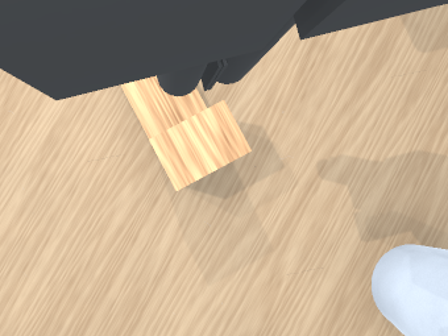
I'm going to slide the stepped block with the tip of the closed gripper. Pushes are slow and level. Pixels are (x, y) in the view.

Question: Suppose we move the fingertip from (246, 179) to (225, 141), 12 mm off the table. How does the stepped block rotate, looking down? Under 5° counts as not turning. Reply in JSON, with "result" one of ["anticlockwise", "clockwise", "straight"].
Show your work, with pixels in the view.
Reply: In the view, it goes mostly up.
The center of mass is at (186, 135).
The push's line passes right of the center of mass.
Pushing up, right of the center of mass, turns it counterclockwise.
Answer: {"result": "anticlockwise"}
